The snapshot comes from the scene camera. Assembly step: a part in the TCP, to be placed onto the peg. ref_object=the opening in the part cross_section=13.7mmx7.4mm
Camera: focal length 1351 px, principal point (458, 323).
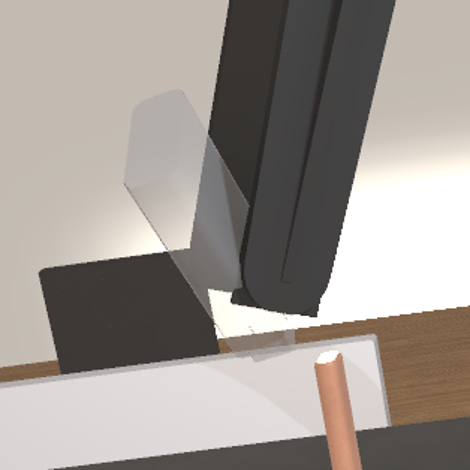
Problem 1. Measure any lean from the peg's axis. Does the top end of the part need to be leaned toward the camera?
No

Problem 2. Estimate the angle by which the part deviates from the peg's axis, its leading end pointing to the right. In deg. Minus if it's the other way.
15

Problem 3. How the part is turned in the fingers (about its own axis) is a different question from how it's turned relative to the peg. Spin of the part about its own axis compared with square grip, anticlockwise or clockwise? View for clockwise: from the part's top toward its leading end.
clockwise

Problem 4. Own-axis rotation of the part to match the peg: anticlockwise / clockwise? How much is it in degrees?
clockwise, 3°

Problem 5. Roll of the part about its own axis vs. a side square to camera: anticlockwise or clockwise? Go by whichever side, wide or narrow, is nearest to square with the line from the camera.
clockwise

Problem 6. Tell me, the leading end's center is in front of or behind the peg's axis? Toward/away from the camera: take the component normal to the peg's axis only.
behind

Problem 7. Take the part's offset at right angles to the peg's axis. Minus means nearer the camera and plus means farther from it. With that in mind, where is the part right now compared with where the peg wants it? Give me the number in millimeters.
+12.7 mm

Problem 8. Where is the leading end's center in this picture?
(275, 333)

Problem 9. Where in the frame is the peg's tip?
(327, 356)

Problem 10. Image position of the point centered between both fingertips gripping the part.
(249, 300)

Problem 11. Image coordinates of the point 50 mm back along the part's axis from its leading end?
(192, 199)

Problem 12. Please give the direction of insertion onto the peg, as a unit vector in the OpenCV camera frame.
[0.14, 0.96, 0.24]

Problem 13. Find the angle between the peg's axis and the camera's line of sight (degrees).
75°

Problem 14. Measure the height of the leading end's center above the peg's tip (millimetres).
5.6 mm

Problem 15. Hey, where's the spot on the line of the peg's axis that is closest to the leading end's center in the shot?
(324, 336)

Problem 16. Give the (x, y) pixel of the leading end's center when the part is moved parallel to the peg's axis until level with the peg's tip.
(278, 353)

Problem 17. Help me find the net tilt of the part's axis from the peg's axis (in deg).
32°
